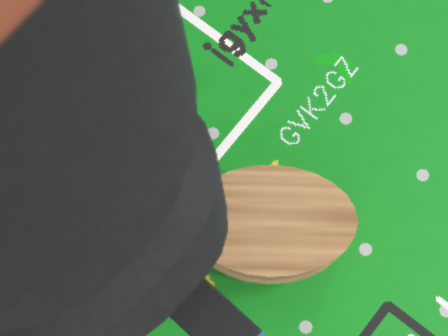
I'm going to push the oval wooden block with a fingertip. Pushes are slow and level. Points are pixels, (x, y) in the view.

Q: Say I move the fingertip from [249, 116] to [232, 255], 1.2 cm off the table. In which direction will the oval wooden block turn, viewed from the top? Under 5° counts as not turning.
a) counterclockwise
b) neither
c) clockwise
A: a
